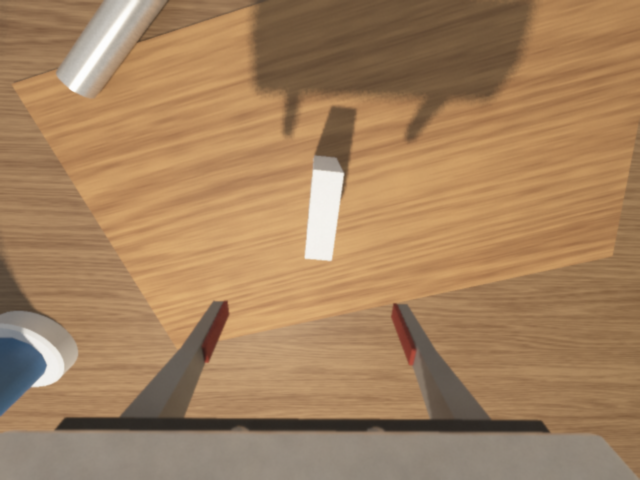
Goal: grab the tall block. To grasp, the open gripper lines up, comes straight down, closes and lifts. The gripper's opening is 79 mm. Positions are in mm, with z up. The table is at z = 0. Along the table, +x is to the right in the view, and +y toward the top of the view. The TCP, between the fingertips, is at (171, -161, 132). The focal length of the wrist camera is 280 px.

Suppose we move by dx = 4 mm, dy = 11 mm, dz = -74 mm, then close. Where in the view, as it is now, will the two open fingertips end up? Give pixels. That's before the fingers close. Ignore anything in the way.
(262, 229) and (373, 231)

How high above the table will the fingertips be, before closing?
58 mm

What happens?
It's held firmly, and lifts cleanly.

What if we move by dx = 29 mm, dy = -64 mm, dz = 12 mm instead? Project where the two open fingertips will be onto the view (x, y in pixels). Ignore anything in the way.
(293, 418) and (438, 419)

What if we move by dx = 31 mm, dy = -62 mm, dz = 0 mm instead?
(297, 394) and (433, 395)

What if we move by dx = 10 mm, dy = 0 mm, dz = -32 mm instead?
(262, 272) and (395, 275)

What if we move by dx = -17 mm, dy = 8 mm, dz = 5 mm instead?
(185, 300) and (359, 303)

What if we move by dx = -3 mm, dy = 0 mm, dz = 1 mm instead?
(222, 308) and (387, 311)

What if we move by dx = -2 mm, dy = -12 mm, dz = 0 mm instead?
(229, 327) and (386, 329)

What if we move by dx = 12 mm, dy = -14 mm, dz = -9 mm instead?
(260, 318) and (407, 320)

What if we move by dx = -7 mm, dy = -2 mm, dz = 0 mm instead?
(215, 311) and (377, 314)
